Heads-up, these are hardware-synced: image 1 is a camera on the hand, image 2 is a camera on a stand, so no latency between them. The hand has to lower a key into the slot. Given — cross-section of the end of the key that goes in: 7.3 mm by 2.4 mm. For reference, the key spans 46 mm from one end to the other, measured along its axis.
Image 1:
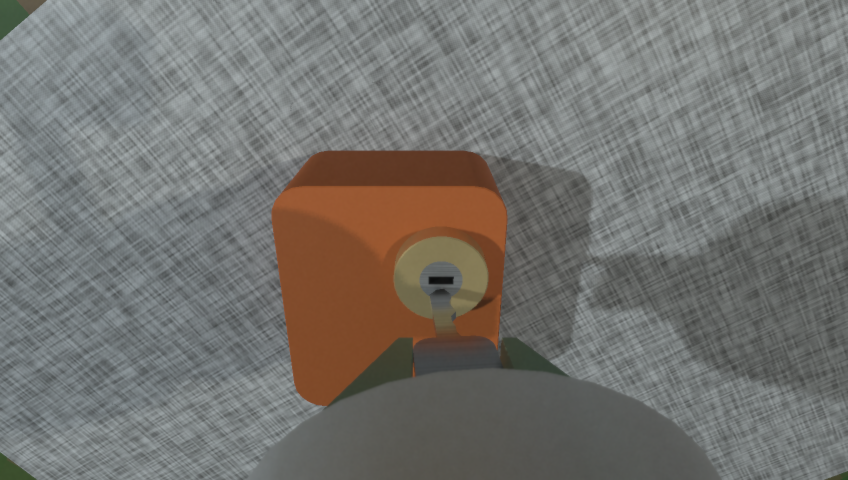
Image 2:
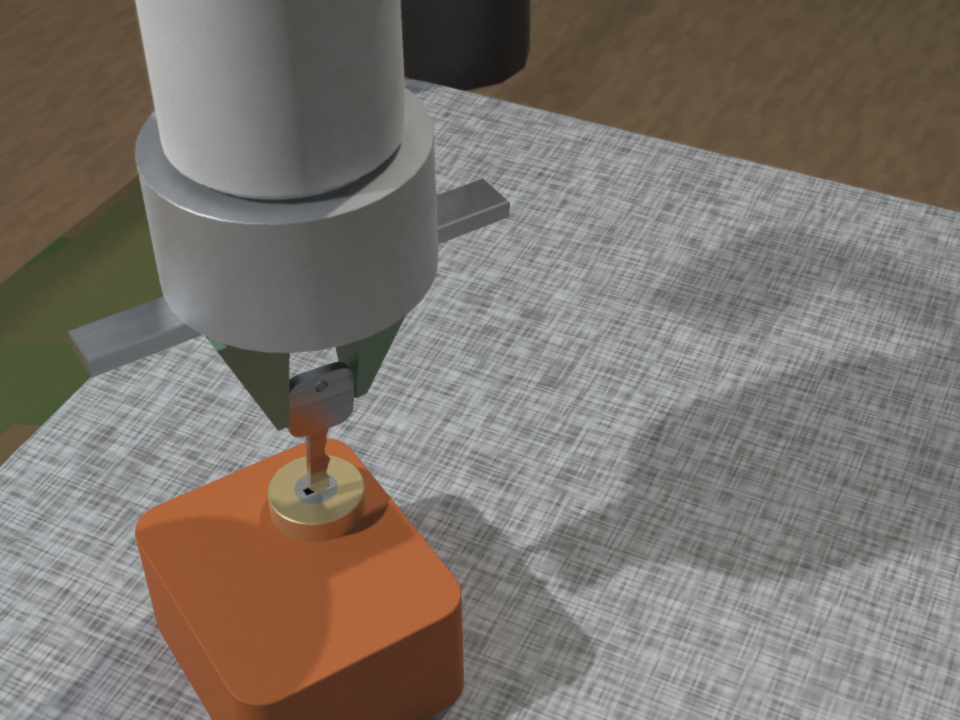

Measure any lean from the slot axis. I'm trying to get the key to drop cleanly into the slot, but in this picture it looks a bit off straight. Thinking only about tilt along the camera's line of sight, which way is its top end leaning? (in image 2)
Away from the camera
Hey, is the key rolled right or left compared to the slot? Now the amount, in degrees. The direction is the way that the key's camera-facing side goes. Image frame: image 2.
0 degrees
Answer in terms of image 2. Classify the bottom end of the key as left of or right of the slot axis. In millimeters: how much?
1.0 mm right
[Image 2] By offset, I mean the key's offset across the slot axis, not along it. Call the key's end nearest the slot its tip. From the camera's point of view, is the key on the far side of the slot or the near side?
The near side
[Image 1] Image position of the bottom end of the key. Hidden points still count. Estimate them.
[440, 292]
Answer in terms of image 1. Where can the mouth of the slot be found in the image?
[441, 280]
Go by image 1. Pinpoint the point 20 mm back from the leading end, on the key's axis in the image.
[448, 330]
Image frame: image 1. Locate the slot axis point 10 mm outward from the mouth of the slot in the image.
[442, 297]
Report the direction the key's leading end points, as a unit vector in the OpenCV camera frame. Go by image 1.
[-0.09, -0.41, 0.91]
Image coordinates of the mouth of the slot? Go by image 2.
[316, 488]
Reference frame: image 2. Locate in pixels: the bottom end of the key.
[319, 490]
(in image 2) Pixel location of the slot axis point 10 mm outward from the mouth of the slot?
[313, 464]
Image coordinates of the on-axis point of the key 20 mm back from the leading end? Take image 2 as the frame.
[319, 440]
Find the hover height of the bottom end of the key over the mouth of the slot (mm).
1.9
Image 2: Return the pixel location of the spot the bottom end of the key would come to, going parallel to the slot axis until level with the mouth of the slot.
[320, 494]
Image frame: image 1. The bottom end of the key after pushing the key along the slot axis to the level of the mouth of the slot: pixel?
[440, 289]
